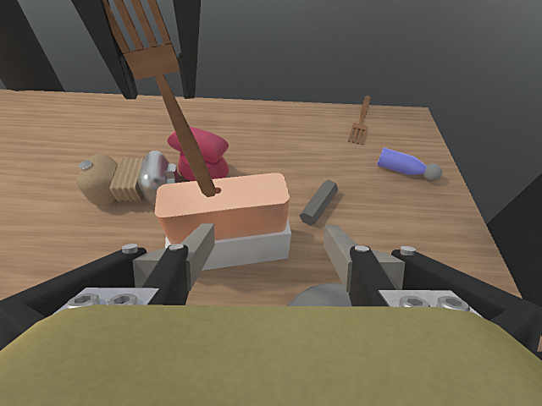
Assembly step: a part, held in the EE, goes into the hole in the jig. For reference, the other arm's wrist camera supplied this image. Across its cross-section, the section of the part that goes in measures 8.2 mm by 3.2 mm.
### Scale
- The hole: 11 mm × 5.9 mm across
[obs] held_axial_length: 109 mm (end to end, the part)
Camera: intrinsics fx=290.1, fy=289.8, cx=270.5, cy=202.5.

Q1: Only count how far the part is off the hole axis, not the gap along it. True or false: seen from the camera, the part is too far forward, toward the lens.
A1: True

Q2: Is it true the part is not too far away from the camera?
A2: Yes

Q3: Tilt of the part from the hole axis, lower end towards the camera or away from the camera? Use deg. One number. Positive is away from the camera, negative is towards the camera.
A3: -6.6

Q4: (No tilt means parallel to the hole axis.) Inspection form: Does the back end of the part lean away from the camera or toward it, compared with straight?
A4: The back end leans 6.6° away from the camera.

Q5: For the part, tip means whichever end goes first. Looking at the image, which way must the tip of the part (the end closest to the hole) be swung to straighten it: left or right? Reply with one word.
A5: left

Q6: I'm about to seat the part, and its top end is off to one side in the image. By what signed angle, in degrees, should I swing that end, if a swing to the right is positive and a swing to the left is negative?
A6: 7.8°
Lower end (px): (210, 195)
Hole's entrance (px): (213, 190)
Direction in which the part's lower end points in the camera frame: [0.14, 0.67, 0.73]
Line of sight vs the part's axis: 47.8 degrees
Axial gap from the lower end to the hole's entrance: 23.6 mm
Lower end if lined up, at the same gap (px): (208, 166)
